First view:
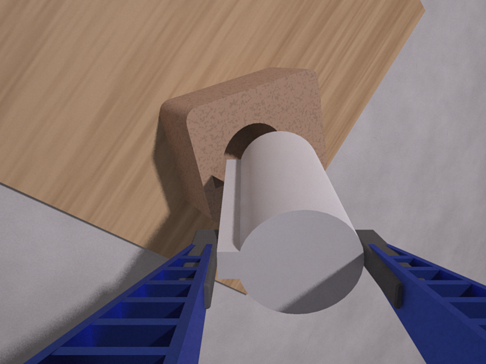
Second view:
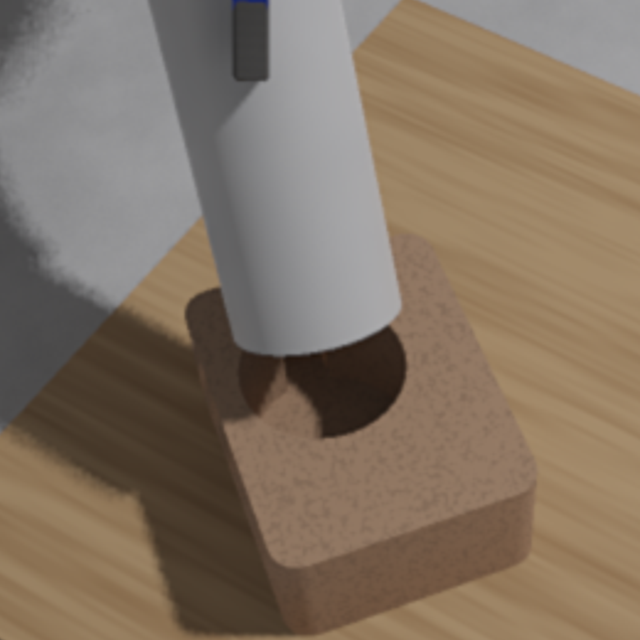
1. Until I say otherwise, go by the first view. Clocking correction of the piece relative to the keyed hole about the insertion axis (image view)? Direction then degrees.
CCW 12 deg
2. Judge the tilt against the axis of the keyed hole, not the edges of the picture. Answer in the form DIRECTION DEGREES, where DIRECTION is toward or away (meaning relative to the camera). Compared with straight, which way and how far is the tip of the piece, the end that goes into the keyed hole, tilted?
away 27
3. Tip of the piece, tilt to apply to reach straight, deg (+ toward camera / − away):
27°
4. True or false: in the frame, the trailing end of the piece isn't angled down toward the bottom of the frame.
False
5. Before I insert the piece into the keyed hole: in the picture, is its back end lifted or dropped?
Dropped
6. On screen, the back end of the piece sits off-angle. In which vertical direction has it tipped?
Down
